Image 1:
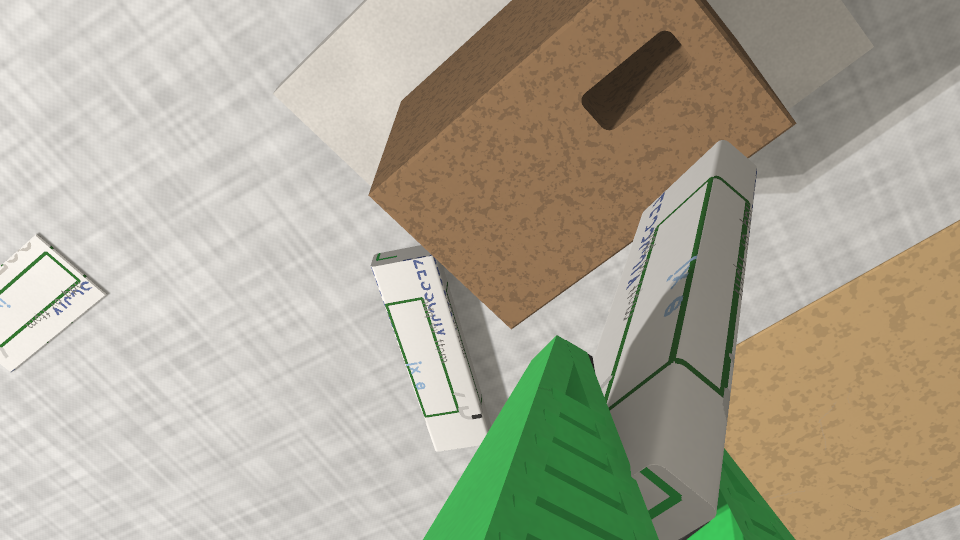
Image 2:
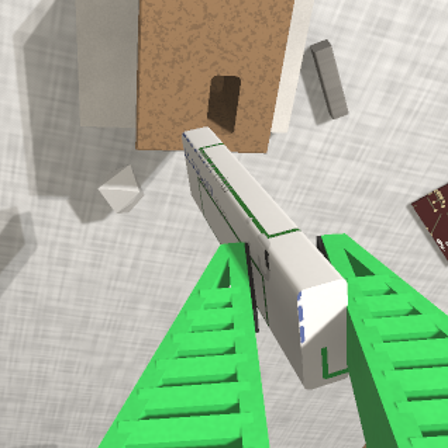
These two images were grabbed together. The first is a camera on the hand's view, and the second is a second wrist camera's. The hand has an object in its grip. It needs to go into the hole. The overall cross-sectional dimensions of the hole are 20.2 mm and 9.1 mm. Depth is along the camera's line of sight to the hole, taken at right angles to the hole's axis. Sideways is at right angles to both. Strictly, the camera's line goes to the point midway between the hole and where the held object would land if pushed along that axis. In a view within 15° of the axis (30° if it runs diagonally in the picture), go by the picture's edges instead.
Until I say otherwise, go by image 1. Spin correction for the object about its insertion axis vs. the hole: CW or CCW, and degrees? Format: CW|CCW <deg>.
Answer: CW 11
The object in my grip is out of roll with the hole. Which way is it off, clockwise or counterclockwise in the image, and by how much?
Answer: Counterclockwise, by 11°.
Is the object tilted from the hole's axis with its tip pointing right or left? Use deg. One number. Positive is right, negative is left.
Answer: 14
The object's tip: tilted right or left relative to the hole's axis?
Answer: right
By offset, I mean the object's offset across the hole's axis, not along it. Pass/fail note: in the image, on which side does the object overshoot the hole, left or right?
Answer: Right
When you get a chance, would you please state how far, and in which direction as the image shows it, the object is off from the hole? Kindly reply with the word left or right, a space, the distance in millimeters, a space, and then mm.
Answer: right 3.3 mm
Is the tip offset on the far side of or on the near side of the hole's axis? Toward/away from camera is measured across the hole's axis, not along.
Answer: far side
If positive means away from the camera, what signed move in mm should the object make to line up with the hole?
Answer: -9.0 mm
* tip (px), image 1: (697, 193)
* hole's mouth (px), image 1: (636, 82)
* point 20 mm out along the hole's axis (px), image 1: (649, 122)
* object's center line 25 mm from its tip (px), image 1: (677, 277)
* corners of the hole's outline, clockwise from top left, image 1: (577, 99), (666, 26), (697, 63), (608, 134)
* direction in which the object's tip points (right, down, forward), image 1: [0.30, -0.51, 0.81]
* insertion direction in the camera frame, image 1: [0.04, -0.51, 0.86]
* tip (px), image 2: (200, 162)
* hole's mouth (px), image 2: (222, 106)
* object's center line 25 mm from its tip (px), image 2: (230, 204)
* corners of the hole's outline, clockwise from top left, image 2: (211, 75), (241, 76), (233, 135), (205, 134)
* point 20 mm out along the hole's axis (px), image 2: (231, 139)
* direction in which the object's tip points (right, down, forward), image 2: [-0.25, -0.37, 0.89]
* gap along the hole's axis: 31.7 mm
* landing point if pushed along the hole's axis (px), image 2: (191, 105)
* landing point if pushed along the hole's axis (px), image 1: (669, 118)
